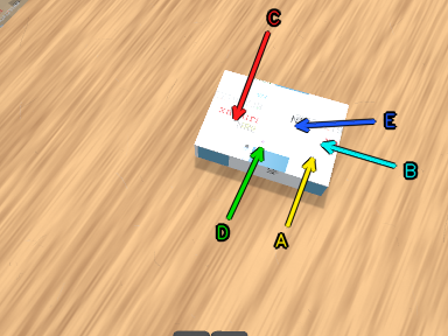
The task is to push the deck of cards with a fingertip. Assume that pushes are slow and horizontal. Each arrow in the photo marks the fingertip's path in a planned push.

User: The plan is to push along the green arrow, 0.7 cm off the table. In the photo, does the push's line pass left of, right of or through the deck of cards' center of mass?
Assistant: Through it

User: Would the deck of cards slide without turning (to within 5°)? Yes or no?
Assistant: Yes
